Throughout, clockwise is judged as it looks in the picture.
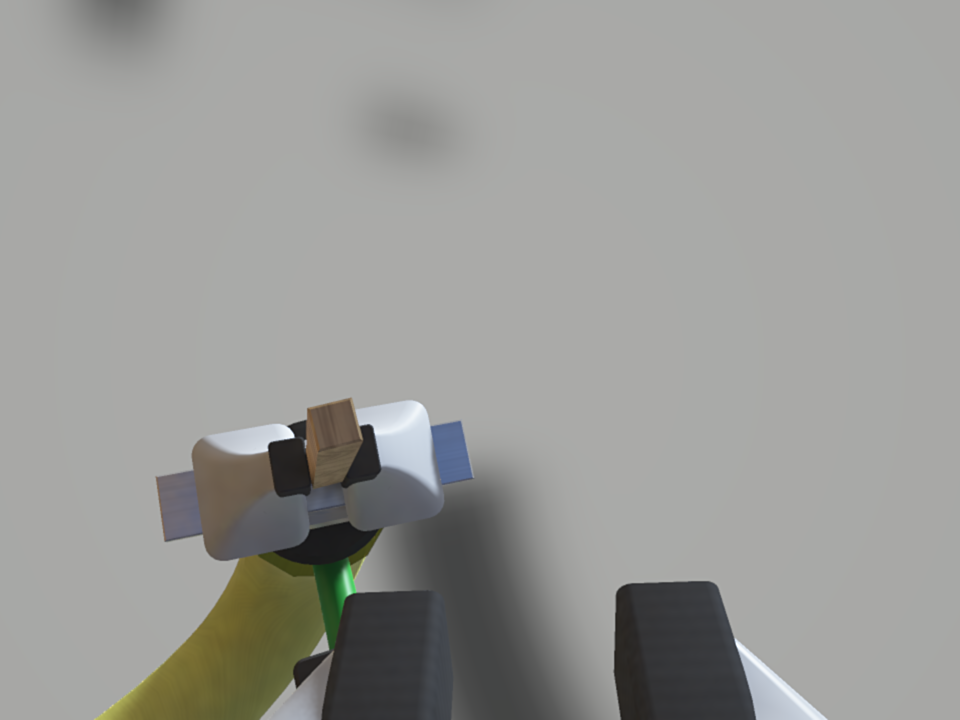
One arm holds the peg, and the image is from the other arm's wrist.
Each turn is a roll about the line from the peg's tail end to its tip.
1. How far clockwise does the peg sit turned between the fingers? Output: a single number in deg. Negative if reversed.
-4

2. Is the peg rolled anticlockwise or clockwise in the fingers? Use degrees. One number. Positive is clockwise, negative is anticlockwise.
-4
